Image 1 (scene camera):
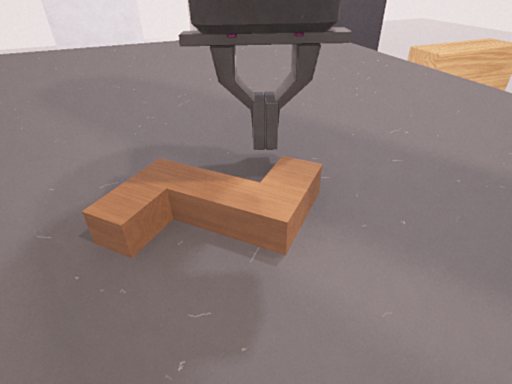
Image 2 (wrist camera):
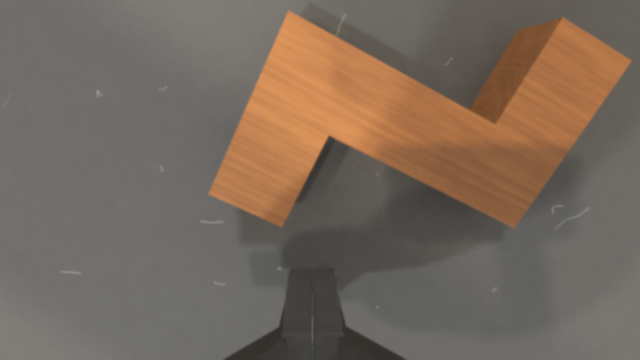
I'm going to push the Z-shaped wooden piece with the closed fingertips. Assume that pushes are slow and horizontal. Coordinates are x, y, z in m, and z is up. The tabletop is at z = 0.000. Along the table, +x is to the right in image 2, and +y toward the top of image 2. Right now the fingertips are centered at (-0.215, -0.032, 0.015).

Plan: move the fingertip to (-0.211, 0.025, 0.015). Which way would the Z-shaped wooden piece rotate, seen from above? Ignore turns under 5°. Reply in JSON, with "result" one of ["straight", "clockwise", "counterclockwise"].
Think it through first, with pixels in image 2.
The push goes from (312, 297) to (327, 122).
In image 2, it goes mostly up.
The center of mass is at (402, 126). Projected to the push's height, it's at (407, 128).
The push's line passes left of the center of mass.
Pushing up, left of the center of mass, turns it clockwise.
Answer: {"result": "clockwise"}
